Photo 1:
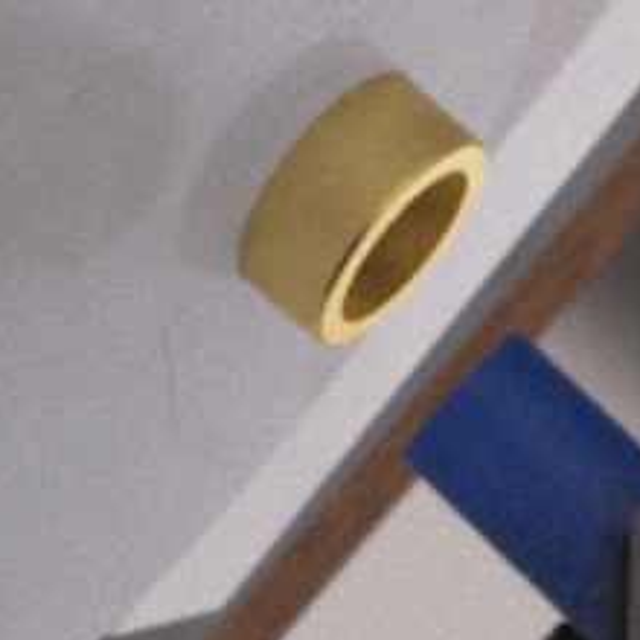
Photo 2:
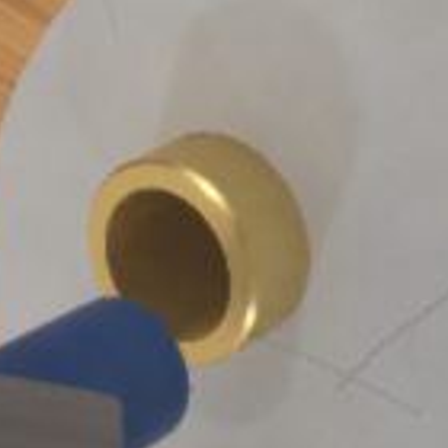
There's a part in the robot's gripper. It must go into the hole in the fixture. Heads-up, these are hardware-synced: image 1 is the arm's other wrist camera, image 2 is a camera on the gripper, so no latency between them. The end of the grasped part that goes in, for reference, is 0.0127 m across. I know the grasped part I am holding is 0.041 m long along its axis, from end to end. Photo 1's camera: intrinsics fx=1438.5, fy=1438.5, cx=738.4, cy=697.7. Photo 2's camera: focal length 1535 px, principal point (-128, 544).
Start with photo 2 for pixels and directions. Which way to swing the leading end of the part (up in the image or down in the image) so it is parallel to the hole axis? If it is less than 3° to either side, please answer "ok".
ok

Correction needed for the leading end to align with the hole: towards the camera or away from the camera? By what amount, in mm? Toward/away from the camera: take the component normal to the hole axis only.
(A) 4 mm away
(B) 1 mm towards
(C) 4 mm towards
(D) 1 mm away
D

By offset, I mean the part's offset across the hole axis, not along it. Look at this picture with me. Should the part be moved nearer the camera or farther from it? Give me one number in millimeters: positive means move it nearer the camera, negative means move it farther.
-1 mm

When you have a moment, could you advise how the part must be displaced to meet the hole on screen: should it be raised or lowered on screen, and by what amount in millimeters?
Raised, 6 mm

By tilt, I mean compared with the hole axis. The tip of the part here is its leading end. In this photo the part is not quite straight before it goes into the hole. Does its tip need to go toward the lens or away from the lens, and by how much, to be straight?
Toward the lens, 5.4°

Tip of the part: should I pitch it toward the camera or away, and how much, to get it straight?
Toward, 5.4°
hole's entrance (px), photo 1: (405, 247)
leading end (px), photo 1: (462, 395)
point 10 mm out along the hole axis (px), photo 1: (518, 345)
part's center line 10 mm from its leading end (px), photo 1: (570, 500)
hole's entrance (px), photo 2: (165, 266)
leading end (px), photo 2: (125, 370)
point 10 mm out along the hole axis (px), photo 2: (78, 313)
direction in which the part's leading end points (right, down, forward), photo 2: [0.71, -0.42, 0.56]
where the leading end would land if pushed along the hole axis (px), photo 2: (208, 323)
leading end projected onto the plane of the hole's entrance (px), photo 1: (349, 299)

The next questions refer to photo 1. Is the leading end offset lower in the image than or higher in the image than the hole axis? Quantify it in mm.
lower, 5 mm

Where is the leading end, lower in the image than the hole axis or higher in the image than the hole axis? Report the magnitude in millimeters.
lower, 5 mm
